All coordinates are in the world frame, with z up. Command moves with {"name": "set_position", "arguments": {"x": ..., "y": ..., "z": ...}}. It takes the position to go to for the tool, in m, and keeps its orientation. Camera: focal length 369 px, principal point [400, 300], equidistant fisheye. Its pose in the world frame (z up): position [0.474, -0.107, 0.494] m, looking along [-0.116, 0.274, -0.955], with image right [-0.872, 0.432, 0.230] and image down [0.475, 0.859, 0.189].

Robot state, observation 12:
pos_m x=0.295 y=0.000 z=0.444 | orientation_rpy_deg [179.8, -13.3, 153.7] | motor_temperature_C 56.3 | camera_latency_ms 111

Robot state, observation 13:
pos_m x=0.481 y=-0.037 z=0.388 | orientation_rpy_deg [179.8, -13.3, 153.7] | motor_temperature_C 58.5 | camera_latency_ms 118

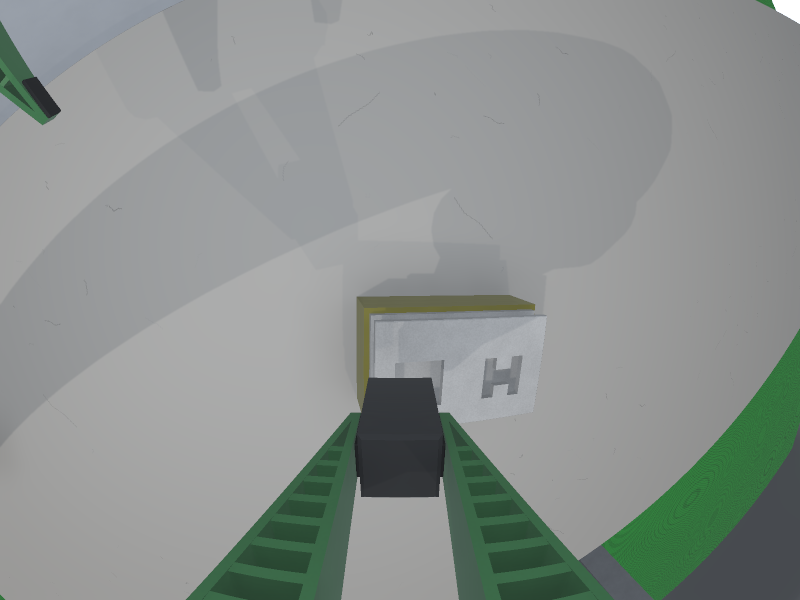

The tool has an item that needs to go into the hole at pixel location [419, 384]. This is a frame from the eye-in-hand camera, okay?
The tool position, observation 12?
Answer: x=0.295 y=0.000 z=0.444

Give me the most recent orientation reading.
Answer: [179.8, -13.3, 153.7]

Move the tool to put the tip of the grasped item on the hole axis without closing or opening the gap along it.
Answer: {"name": "set_position", "arguments": {"x": 0.469, "y": -0.023, "z": 0.388}}
